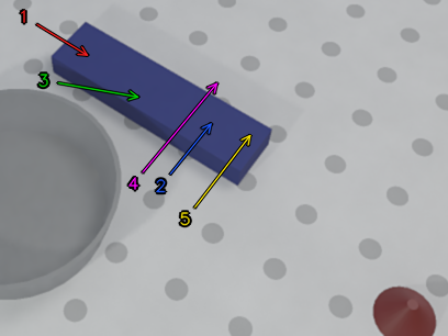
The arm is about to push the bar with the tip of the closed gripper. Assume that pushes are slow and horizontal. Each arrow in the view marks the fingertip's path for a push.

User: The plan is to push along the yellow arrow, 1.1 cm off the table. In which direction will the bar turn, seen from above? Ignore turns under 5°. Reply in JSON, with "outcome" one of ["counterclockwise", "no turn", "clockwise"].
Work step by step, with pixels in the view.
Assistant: The push goes from (194, 207) to (250, 135).
In the view, it goes mostly up.
The center of mass is at (157, 99).
The push's line passes right of the center of mass.
Pushing up, right of the center of mass, turns it counterclockwise.
Answer: {"outcome": "counterclockwise"}
